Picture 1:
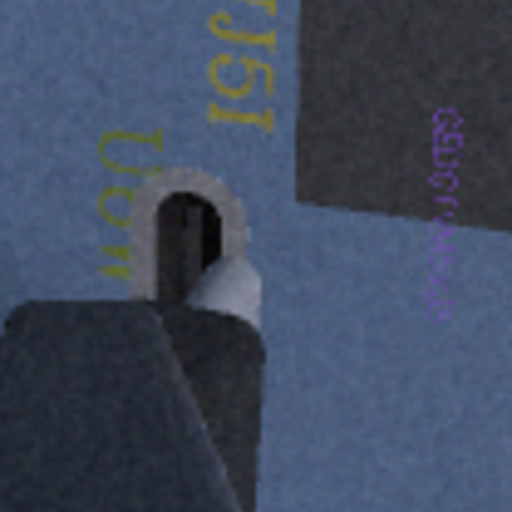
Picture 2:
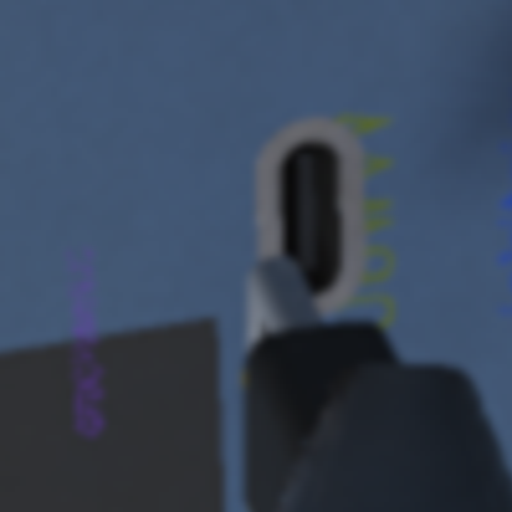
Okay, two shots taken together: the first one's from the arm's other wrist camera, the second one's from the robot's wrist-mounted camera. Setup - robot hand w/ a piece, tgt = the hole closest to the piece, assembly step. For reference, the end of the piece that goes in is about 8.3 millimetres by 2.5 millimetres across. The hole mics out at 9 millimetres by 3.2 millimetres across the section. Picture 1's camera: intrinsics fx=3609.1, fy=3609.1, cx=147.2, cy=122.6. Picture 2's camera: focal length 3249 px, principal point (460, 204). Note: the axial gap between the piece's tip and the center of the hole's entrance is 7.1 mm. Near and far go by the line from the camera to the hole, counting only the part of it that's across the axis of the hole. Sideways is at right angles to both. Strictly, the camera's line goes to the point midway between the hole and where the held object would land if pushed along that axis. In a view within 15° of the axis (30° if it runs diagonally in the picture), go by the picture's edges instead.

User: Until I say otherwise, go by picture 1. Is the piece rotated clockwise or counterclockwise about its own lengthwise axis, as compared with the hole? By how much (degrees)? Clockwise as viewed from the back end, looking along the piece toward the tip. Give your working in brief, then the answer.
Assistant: Across its tip, its midline runs from (203, 336) to (258, 346)
Matched to the hole, that would run from (203, 337) to (258, 345)
So it's rolled about 1° clockwise
=> Clockwise, 1°
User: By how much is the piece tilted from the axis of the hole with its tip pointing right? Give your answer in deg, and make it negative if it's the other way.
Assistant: 2
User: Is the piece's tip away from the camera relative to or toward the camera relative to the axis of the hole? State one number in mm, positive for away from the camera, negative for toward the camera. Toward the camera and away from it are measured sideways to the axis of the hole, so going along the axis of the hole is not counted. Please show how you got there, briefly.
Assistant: Picture 1: tip at (230, 341), hole at (188, 278)
Picture 2: tip at (271, 326), hole at (311, 219)
Let g be the gap along the axis, d the offset away from picture 1's camera, and s the offset to the right in picture 1
s ≈ 3.0 mm
In picture 1 it looks 1.4 mm out along the axis: 0.54 g + 0.84 d - 0.01 s = 1.4
In picture 2 it looks 3.5 mm out along the axis: 0.55 g - 0.54 d - 0.65 s = 3.5
Solving: g = 7.1 mm, d = -2.9 mm
=> -2.9
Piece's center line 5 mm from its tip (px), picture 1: (198, 390)
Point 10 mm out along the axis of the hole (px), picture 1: (123, 385)
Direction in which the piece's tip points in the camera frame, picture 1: [0.29, -0.36, 0.88]
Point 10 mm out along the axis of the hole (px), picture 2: (368, 320)
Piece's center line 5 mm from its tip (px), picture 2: (299, 385)
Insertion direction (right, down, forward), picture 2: [-0.31, -0.47, 0.83]
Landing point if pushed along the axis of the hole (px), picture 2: (233, 254)
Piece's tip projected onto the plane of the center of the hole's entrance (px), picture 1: (273, 266)
